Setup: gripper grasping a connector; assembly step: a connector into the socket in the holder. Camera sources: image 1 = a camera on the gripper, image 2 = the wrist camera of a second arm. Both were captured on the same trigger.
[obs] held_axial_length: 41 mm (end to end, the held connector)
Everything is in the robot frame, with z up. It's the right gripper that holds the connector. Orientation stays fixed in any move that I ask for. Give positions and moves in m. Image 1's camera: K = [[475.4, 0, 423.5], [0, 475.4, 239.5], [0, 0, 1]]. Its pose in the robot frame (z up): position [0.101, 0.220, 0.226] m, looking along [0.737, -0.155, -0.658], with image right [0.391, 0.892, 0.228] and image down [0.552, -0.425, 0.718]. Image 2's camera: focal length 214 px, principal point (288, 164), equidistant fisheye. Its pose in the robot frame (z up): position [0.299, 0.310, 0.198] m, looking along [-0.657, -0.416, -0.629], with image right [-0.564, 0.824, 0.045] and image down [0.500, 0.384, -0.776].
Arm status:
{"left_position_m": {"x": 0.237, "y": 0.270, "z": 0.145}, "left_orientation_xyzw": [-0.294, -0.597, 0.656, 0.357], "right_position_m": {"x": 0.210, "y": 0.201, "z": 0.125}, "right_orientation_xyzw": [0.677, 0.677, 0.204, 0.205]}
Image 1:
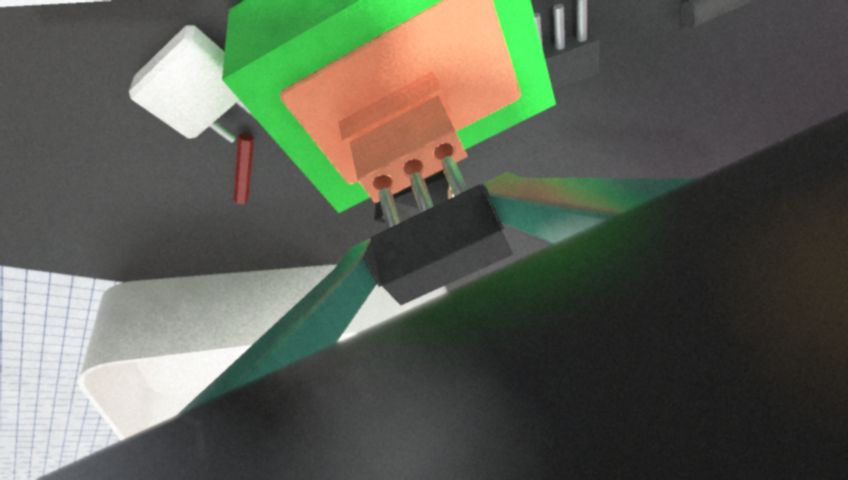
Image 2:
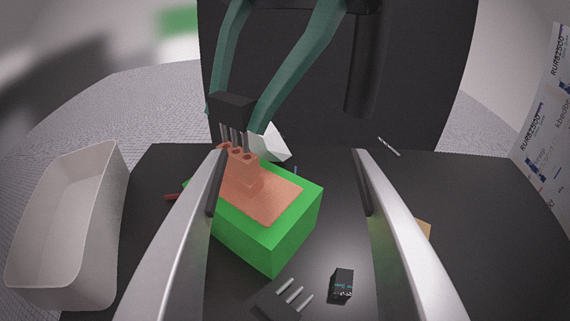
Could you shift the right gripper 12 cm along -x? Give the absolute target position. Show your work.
Now at {"x": 0.210, "y": 0.201, "z": 0.125}
Move by {"x": -0.120, "y": 0.000, "z": 0.000}
x: 0.210 - 0.120 = 0.090
y: 0.201 + 0.000 = 0.201
z: 0.125 + 0.000 = 0.125
Answer: {"x": 0.090, "y": 0.201, "z": 0.125}
